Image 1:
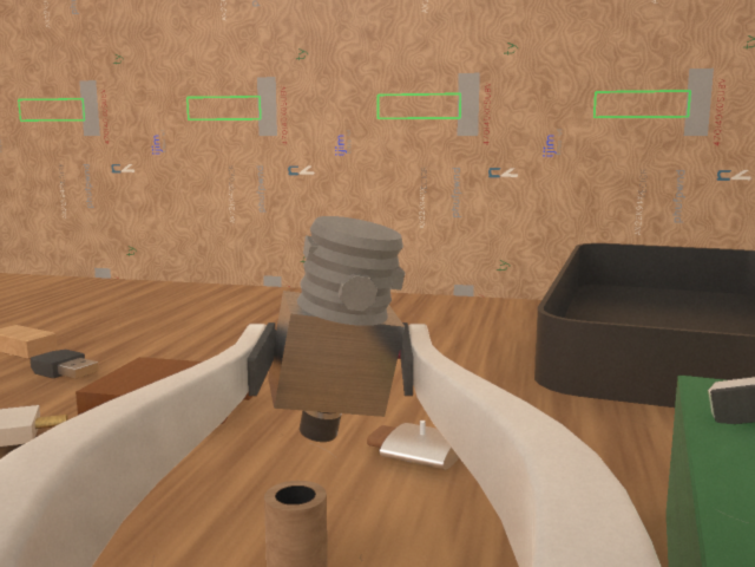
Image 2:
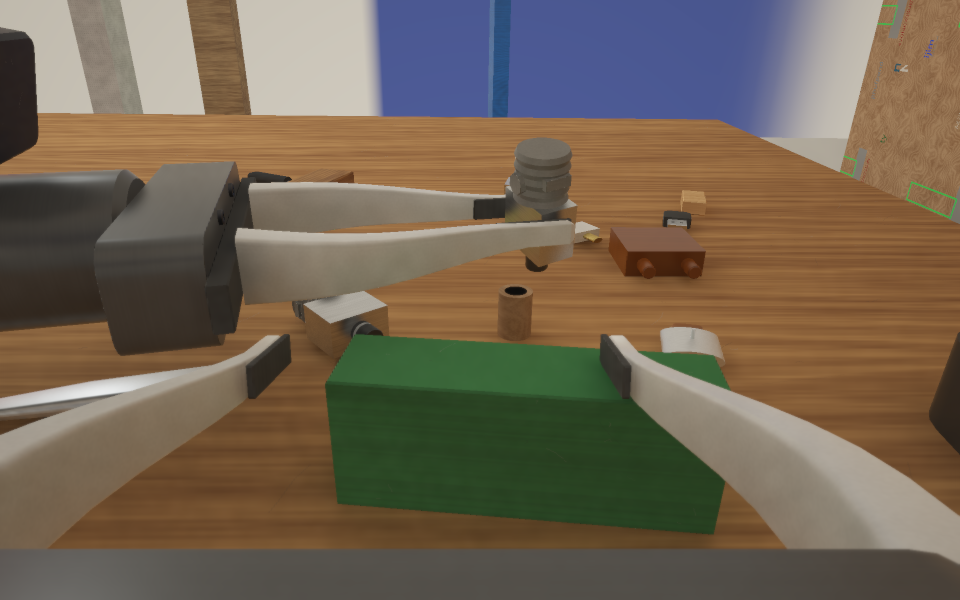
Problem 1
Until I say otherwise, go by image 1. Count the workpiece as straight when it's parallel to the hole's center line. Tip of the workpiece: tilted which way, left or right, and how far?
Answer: 10.9° to the left
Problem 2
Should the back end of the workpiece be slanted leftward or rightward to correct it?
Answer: It should be slanted leftward.
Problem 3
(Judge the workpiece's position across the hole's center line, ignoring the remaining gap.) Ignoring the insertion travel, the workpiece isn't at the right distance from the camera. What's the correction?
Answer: Bring it closer to the camera.
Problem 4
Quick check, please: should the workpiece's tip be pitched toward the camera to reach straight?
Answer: Yes
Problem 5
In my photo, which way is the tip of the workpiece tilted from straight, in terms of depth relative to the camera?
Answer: Away from the camera
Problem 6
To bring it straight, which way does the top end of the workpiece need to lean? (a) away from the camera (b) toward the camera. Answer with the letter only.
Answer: a
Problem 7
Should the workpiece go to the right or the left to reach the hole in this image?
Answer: The left
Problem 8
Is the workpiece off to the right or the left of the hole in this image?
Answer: The right
